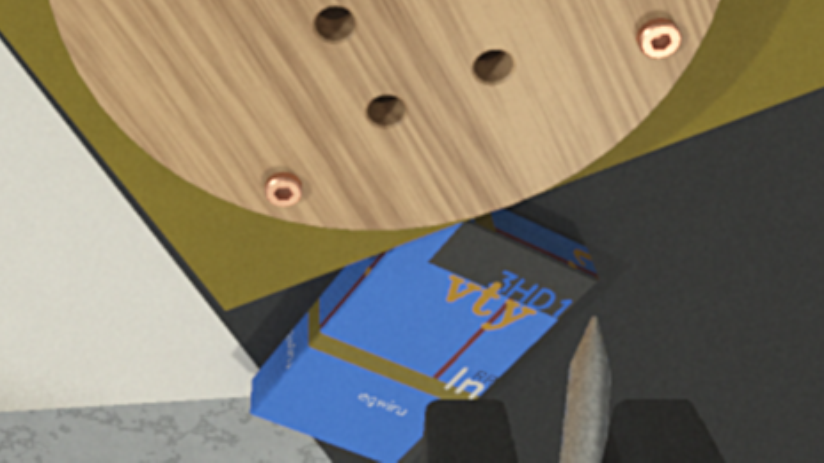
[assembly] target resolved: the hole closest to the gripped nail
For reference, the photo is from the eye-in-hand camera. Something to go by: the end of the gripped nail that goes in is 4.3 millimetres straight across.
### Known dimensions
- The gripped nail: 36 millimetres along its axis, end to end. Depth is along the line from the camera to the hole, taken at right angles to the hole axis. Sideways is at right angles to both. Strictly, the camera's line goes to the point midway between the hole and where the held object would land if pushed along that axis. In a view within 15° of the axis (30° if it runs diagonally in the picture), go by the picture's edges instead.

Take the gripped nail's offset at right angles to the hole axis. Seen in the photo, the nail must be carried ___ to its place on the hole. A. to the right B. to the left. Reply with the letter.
B
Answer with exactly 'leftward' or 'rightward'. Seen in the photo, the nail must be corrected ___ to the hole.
leftward
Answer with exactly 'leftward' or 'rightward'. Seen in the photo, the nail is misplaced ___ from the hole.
rightward
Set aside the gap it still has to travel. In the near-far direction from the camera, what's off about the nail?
It's too near the camera.
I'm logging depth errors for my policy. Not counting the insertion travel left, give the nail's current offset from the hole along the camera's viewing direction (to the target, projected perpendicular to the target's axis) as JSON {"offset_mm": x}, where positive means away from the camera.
{"offset_mm": -2}
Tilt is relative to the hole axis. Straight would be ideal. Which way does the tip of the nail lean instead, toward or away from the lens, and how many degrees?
Toward the lens, 3°
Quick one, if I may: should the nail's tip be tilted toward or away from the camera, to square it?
Away
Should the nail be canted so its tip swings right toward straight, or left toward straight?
Left
